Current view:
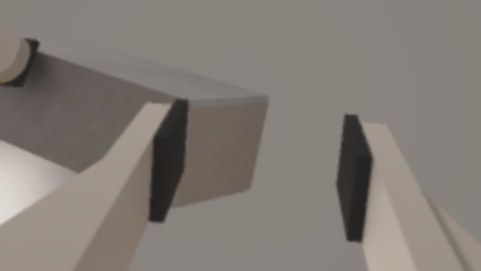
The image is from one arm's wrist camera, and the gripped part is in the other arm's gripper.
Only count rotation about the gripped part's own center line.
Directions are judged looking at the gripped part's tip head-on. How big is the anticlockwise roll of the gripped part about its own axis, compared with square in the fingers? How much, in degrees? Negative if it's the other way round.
+28

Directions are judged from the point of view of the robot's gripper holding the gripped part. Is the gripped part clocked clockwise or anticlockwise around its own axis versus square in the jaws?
Clockwise
